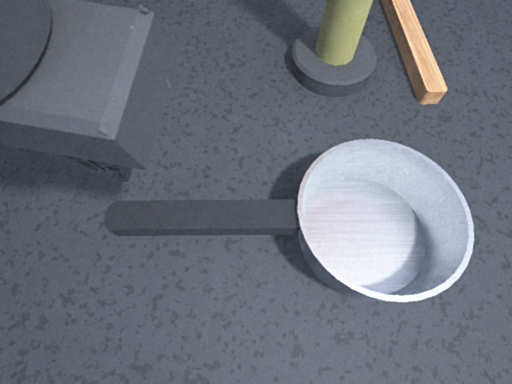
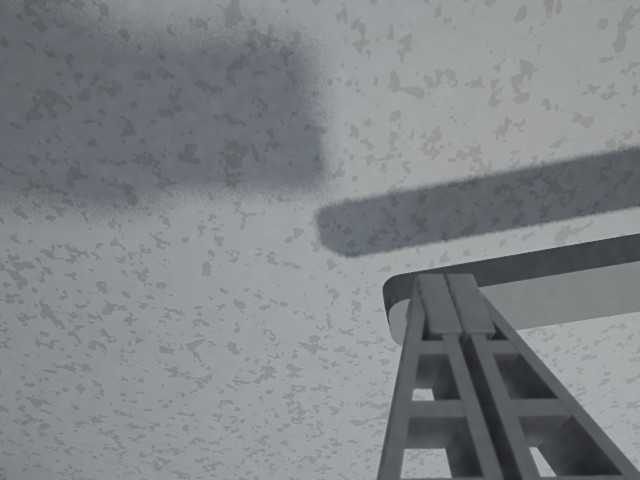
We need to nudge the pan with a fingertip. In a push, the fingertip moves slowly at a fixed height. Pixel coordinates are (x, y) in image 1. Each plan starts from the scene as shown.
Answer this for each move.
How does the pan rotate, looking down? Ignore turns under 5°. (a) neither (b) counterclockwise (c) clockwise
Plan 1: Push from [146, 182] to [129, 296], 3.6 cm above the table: b
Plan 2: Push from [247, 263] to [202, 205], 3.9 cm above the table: c
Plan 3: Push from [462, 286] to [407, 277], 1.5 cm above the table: c
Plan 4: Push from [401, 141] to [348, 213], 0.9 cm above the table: b
